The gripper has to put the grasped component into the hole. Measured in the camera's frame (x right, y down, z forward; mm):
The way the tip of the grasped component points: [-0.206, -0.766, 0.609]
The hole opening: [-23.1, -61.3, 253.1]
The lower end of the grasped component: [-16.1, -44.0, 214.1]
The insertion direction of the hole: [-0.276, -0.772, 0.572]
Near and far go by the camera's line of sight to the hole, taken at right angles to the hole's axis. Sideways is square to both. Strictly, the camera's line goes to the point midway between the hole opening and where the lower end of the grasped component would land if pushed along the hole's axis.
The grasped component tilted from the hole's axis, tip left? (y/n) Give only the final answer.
No
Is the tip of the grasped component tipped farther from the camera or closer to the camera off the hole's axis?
Farther
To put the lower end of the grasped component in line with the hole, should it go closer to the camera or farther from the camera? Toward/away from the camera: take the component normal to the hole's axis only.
Farther
